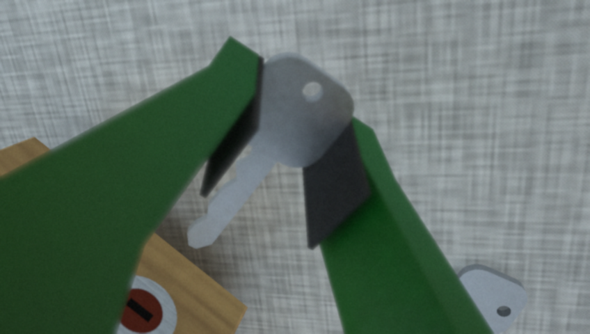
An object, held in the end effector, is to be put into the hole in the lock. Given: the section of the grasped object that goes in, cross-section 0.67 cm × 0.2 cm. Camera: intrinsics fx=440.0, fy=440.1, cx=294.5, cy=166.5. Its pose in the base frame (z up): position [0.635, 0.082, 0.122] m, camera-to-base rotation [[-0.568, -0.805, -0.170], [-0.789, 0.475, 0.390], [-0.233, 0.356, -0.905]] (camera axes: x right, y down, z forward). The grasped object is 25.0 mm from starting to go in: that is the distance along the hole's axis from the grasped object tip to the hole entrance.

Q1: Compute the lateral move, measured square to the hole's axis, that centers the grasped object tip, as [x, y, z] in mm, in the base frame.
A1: [-0.1, 0.0, 2.5]
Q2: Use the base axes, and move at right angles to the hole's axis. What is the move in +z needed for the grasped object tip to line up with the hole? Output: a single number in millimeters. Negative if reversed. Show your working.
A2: Move right ≈ 0.0 mm, along [-0.96, -0.28, -0.02]
Move away from the camera ≈ -2.5 mm, along [0.02, 0.01, -1.00]
z: 0.0 × -0.02 + -2.5 × -1.0 = 2.5 mm
=> +2.5
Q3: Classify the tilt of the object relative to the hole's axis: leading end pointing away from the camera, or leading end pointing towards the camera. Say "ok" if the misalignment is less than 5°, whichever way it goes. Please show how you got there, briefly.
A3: If it were straight, the object would be seen about 49° from end-on
It's seen about 52° from end-on
Its tail end leans 52 - 49 = 3° away from the camera, so its leading end points towards the camera
=> ok
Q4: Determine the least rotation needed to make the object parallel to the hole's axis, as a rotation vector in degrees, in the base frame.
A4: [-3, -1, -1]
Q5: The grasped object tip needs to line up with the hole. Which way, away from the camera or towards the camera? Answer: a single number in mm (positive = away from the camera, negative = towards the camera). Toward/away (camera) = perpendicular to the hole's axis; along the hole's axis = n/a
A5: -2.5
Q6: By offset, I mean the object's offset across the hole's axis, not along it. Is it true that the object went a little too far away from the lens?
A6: Yes
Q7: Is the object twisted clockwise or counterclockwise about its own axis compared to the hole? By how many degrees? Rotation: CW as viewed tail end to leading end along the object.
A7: Counterclockwise, 21°
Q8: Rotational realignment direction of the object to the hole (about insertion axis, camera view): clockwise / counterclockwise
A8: clockwise
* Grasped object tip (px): (192, 244)
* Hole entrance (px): (139, 310)
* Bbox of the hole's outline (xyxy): [124, 297, 153, 322]
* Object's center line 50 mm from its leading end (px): (323, 73)
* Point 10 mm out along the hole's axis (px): (157, 287)
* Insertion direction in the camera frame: [-0.59, 0.68, 0.42]
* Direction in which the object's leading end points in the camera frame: [-0.59, 0.72, 0.37]
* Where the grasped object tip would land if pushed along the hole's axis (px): (144, 303)
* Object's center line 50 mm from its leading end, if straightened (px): (326, 79)
